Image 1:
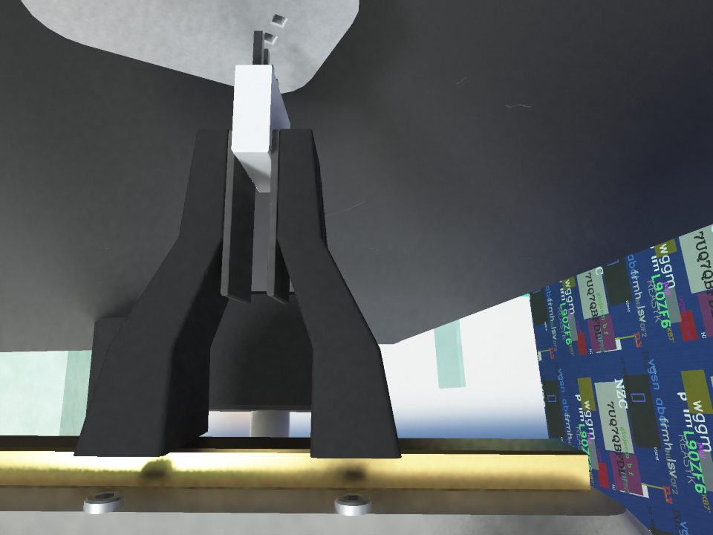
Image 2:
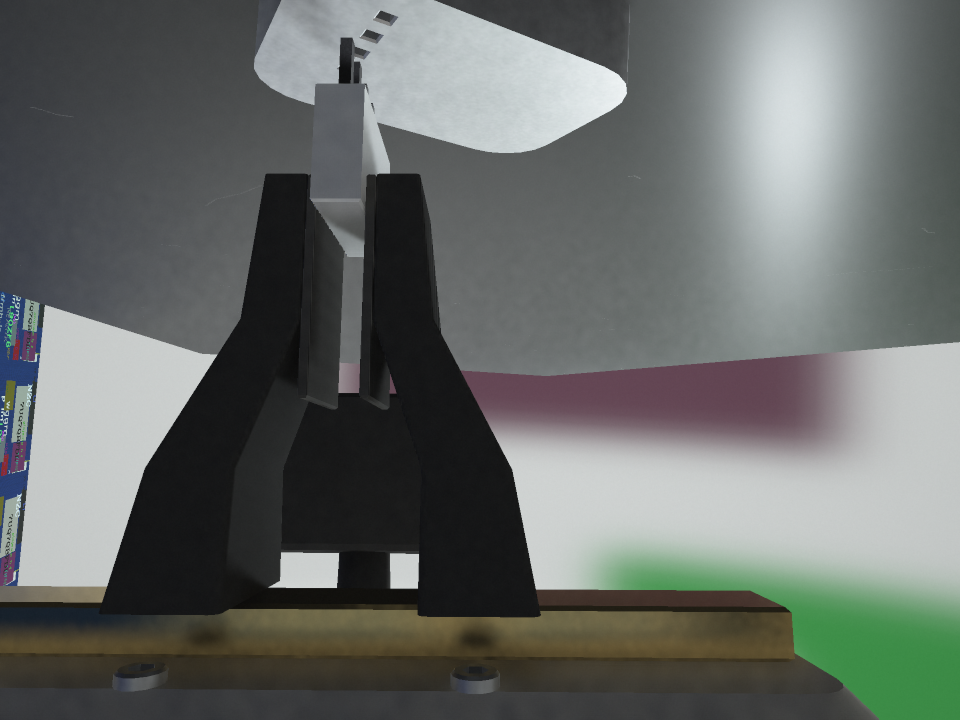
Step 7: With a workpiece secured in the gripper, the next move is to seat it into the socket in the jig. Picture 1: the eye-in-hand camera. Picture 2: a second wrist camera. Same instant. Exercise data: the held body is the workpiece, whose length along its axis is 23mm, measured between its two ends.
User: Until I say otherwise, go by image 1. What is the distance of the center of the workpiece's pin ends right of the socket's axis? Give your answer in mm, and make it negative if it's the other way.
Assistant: +0.6
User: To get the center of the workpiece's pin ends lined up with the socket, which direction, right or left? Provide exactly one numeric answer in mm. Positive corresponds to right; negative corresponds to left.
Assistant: -0.6
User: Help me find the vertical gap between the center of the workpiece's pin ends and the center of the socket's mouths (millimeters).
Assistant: 3.8 mm
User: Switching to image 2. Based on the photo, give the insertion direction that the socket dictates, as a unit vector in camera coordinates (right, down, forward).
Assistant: [0.05, -1.00, 0.06]
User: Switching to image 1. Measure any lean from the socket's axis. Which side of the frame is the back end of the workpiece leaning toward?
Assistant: Left
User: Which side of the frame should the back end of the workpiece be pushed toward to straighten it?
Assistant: Right
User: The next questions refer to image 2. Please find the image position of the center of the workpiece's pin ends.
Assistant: x=359, y=76
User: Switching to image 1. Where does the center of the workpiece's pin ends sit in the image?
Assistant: x=267, y=59
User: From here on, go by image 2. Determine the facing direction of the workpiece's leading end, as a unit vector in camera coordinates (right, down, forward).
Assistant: [0.00, -0.99, 0.16]
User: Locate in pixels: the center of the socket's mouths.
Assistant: x=364, y=44
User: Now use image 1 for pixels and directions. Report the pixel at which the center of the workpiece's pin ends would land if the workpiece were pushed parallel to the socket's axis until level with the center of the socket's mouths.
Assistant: x=267, y=42
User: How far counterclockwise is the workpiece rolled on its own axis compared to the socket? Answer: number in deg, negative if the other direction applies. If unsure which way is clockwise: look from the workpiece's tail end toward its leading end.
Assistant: +31
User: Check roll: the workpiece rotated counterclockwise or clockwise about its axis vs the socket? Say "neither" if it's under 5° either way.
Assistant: counterclockwise
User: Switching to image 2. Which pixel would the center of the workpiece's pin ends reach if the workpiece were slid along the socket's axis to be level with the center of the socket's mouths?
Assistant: x=360, y=49
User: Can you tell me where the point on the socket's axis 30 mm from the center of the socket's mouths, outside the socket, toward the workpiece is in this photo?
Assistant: x=350, y=257
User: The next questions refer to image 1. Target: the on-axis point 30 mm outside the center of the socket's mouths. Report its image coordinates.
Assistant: x=263, y=188
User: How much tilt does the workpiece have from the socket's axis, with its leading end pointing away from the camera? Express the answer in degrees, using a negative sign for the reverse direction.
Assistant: -6
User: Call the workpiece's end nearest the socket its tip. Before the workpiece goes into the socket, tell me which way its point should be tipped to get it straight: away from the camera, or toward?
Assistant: Away
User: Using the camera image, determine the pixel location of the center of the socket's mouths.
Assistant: x=264, y=47
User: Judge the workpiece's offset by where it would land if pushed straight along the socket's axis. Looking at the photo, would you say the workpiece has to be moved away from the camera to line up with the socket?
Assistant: Yes
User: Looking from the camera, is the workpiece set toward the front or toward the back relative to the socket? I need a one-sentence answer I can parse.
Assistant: It is set toward the front.
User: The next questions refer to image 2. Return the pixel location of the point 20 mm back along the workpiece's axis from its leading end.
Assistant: x=353, y=211
